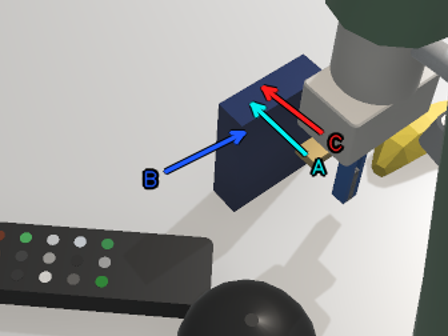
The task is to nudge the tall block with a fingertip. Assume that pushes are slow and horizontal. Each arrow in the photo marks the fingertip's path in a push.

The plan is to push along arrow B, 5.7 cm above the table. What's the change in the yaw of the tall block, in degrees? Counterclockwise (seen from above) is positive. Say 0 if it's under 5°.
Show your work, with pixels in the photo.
The push goes from (166, 171) to (243, 132).
In the photo, it goes mostly right.
The center of mass is at (267, 134). Projected to the push's height, it's at (269, 119).
The push's line passes through the center of mass.
Pushing right, through the center of mass, slides it with almost no turn.
Answer: 0
